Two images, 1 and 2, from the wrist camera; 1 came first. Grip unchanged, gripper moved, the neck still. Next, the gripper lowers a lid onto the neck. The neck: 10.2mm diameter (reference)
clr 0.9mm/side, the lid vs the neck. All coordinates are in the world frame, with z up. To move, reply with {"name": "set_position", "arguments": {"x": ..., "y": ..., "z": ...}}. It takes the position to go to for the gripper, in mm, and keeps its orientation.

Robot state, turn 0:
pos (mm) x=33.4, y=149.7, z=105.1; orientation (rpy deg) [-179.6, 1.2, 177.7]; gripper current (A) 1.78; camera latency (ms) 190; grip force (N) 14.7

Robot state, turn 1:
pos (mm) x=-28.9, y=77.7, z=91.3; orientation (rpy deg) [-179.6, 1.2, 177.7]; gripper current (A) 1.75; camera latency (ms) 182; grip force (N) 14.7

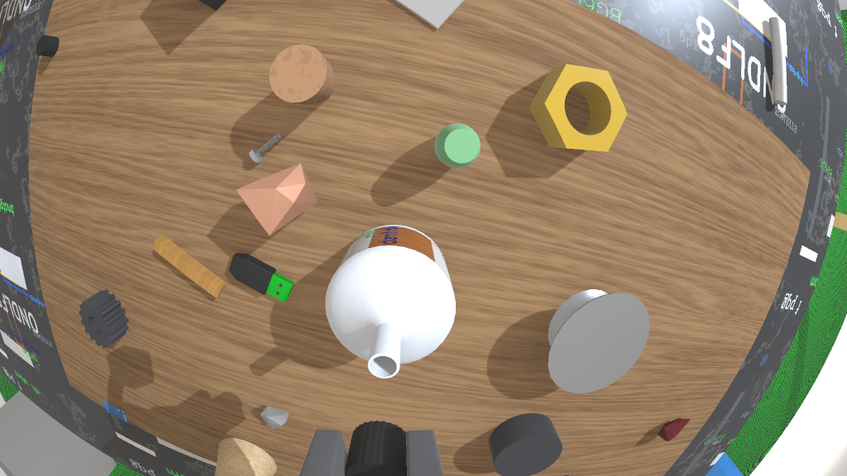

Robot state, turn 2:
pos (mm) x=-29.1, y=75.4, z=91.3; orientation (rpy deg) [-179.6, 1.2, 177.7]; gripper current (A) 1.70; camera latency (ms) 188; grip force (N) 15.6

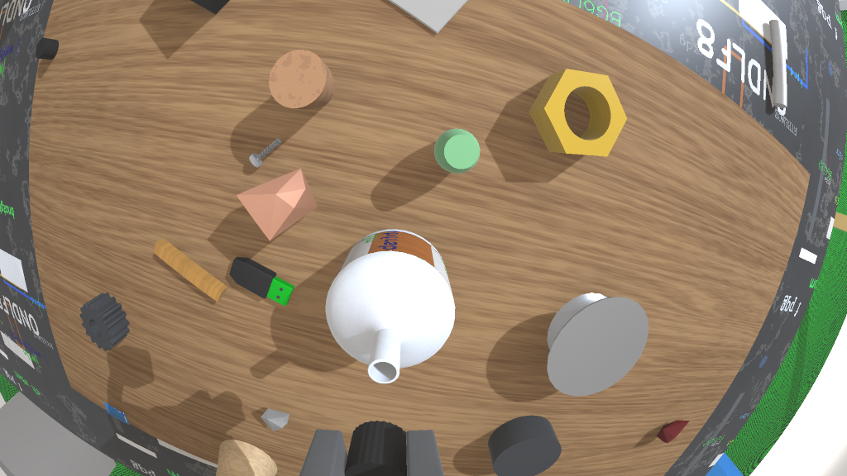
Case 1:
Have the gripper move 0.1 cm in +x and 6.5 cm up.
{"name": "set_position", "arguments": {"x": -28.1, "y": 75.4, "z": 156.3}}
